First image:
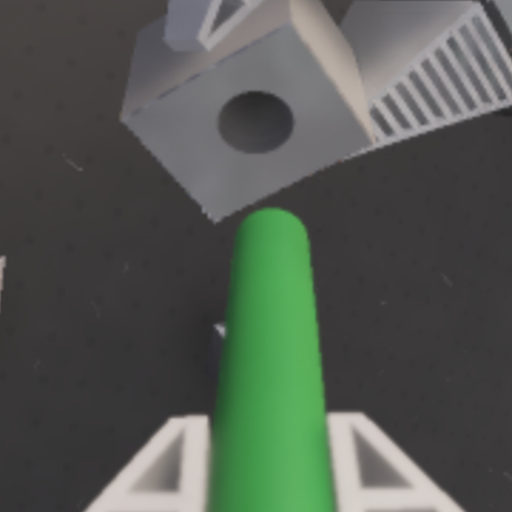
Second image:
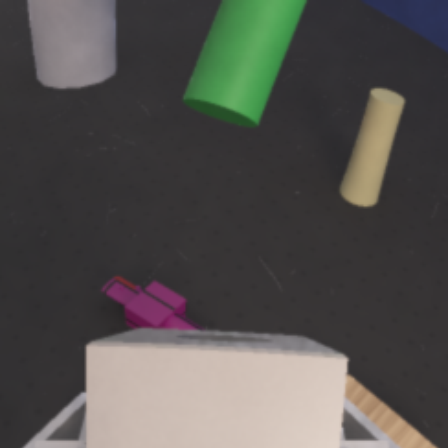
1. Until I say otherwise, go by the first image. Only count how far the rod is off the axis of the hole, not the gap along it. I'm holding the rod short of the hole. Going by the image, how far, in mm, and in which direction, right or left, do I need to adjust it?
1.6 mm, left
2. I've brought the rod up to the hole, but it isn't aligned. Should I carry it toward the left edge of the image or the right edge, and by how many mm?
The left edge, 1.6 mm
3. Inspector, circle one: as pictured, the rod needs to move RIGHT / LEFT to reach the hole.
Left
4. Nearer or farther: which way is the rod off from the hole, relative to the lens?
Farther
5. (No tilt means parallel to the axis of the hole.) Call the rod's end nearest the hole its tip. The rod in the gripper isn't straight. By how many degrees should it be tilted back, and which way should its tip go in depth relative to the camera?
19°, tip toward the camera
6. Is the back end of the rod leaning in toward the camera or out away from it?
toward
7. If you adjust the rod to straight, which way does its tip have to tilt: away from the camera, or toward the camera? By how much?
Toward the camera, 19 degrees
